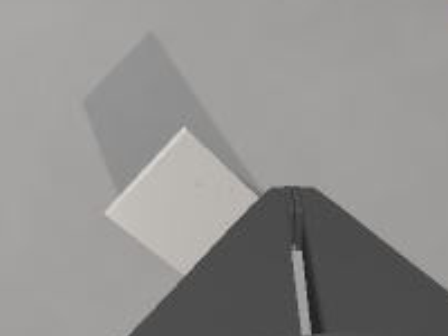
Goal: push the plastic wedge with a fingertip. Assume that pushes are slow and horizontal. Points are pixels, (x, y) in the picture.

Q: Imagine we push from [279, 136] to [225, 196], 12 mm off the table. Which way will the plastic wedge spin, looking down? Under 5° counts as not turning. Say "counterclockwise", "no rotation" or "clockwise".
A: clockwise
